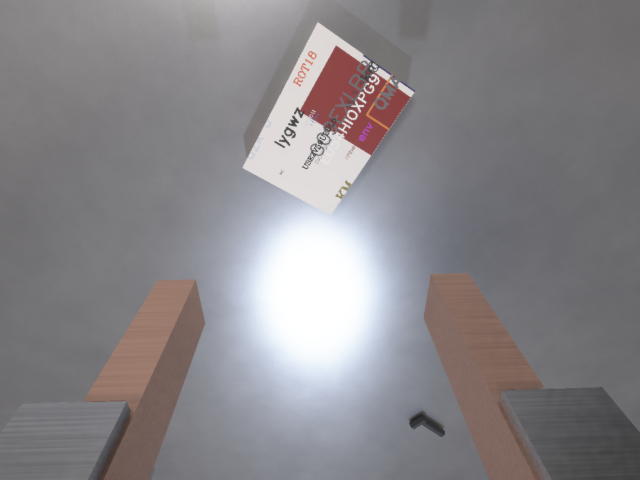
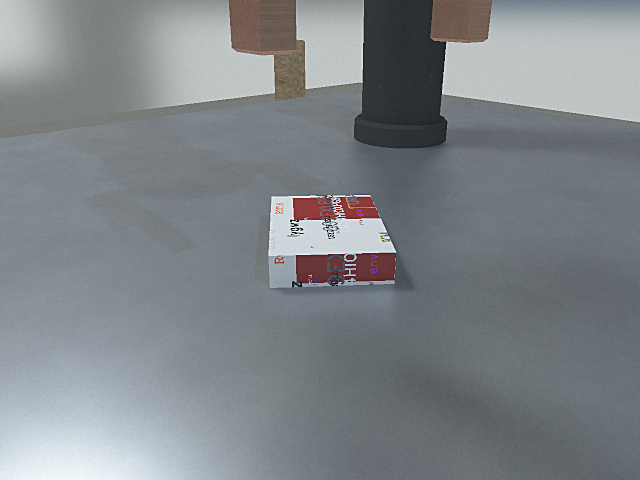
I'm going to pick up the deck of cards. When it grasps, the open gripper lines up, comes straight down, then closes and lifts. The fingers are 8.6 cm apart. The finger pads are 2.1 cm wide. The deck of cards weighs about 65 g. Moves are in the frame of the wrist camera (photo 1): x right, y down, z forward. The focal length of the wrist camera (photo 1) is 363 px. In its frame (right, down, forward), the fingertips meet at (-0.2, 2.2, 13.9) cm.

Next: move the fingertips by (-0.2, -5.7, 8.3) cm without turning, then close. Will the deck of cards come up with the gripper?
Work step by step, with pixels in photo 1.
Open fingertips: (243, 184) and (384, 181)
Their height above the table: 0.6 cm
Way in: clear.
The fingers overlap it by 1.0 cm from their tips.
They meet a corner or a slope.
That's too steep for friction to hold.
Answer: No.

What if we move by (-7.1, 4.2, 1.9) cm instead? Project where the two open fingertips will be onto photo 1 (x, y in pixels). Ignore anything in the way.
(52, 389) and (251, 384)

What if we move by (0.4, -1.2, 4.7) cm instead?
(239, 261) and (407, 257)
